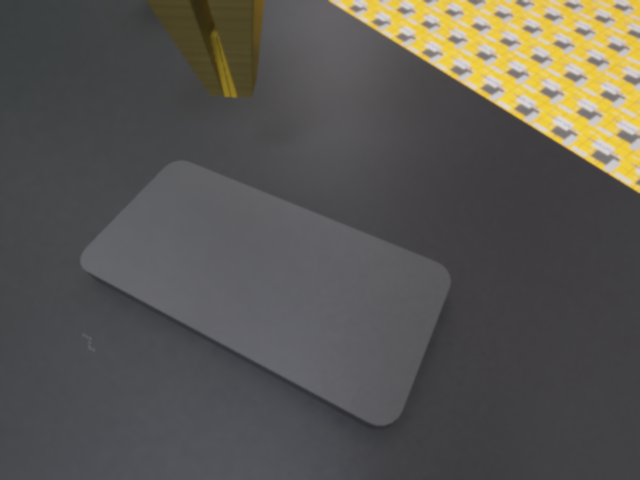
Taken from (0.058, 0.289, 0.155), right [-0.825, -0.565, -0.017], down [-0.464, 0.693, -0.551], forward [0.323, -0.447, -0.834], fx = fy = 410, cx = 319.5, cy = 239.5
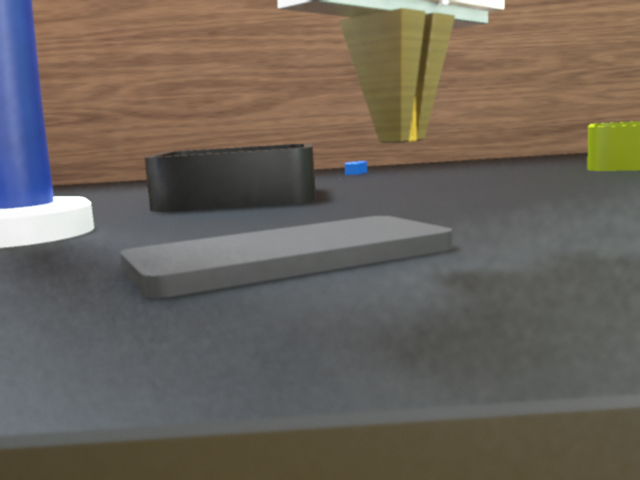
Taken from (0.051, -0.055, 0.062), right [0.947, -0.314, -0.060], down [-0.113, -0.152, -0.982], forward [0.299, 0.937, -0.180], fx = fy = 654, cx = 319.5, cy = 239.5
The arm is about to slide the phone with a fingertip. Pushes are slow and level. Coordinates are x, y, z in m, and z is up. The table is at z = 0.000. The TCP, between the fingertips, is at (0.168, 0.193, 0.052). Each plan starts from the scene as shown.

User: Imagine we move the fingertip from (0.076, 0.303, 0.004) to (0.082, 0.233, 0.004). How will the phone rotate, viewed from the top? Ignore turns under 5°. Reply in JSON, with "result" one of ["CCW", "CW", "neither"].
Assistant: {"result": "CCW"}

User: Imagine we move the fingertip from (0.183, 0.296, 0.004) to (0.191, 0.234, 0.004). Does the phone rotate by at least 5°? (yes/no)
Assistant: yes

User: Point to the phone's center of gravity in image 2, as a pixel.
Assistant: (288, 249)
